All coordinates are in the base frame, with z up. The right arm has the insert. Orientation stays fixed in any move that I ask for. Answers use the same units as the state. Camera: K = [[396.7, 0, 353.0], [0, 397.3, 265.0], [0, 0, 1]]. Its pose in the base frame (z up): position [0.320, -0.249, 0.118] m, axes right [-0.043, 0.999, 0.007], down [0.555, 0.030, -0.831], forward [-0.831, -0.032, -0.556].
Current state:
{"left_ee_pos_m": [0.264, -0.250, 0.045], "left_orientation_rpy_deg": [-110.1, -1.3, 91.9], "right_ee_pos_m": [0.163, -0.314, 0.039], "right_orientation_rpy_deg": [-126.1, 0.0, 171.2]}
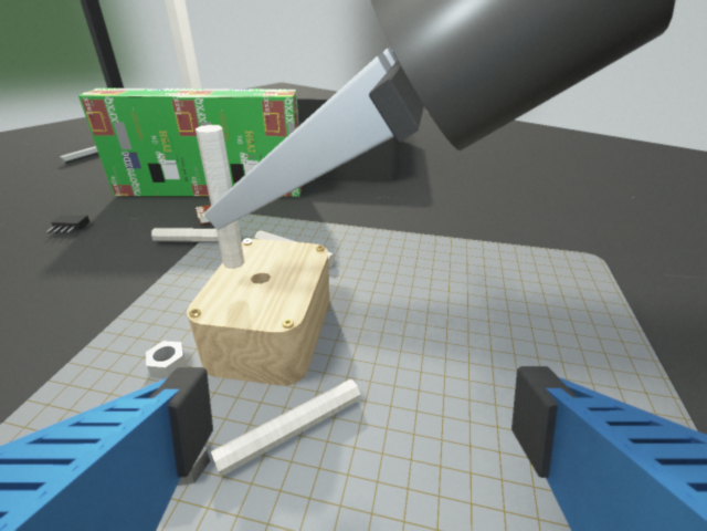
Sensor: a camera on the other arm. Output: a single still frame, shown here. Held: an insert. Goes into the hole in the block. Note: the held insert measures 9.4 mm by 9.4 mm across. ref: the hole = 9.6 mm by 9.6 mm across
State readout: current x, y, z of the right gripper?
[0.163, -0.314, 0.039]

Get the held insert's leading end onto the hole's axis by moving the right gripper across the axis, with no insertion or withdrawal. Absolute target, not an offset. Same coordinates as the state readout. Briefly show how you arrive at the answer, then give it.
Now at [0.163, -0.314, 0.039]
Move by [-0.005, 0.010, 0.000]
x: 0.163 - 0.005 = 0.158
y: -0.314 + 0.010 = -0.304
z: 0.039 + 0.000 = 0.039
=> [0.158, -0.304, 0.039]

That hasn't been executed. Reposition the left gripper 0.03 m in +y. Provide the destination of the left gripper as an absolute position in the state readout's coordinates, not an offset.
[0.264, -0.220, 0.045]
